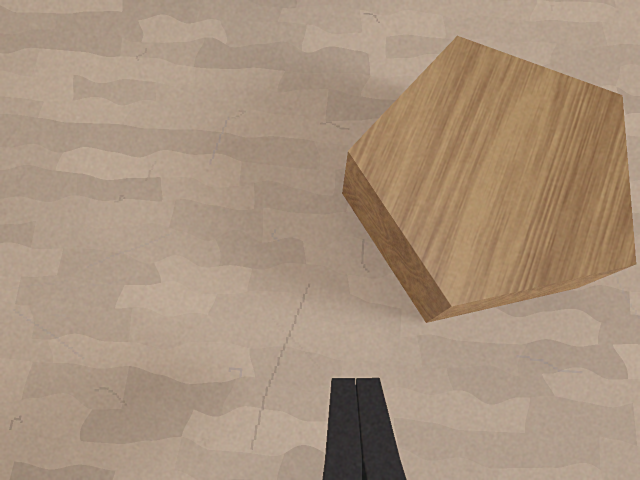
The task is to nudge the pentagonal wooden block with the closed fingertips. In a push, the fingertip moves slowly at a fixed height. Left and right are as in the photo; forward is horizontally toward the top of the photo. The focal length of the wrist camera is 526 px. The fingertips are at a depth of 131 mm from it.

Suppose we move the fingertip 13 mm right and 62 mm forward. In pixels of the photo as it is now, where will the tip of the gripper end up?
(397, 168)

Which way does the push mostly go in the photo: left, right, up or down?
up

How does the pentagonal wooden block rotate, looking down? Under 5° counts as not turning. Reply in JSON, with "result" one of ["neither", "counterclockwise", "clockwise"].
{"result": "clockwise"}

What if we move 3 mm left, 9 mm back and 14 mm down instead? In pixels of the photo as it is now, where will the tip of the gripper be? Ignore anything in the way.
(341, 434)

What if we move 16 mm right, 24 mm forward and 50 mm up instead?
(468, 254)

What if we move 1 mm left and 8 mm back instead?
(350, 431)

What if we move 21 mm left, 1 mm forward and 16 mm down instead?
(275, 394)

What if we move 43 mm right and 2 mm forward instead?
(526, 391)
